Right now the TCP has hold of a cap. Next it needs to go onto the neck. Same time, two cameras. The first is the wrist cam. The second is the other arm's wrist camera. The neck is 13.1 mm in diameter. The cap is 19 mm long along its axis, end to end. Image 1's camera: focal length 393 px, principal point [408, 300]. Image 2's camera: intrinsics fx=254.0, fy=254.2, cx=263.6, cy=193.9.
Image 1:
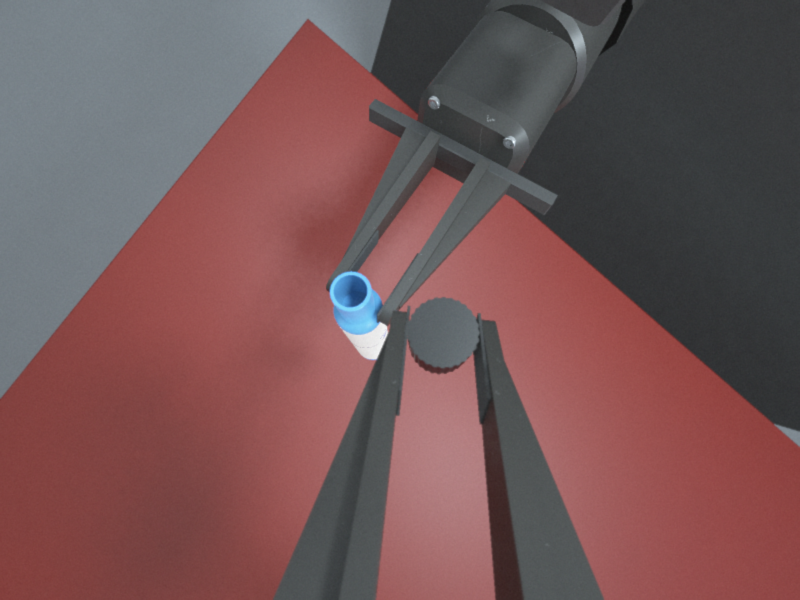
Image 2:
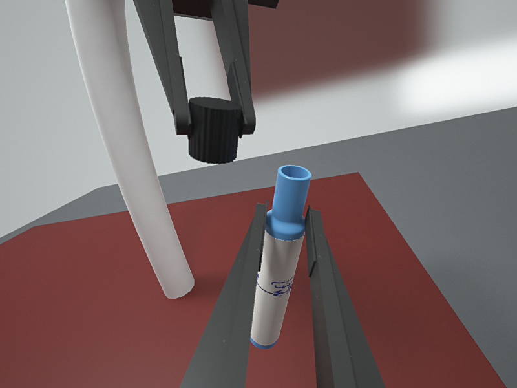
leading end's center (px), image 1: [439, 343]
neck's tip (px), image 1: [350, 291]
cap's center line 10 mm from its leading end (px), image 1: [441, 337]
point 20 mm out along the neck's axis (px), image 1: [341, 269]
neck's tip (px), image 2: [294, 171]
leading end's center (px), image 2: [212, 154]
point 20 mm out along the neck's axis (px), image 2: [304, 120]
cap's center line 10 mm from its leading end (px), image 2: [214, 128]
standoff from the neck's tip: 2.6 mm
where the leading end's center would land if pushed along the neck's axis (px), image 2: [212, 160]
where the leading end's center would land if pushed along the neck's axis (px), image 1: [438, 344]
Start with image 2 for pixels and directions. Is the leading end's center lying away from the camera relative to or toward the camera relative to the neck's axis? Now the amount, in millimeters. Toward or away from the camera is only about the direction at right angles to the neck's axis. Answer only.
2.6 mm away
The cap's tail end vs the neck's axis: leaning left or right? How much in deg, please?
3° right
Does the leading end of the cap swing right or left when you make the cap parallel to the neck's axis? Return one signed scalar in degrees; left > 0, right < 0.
-3
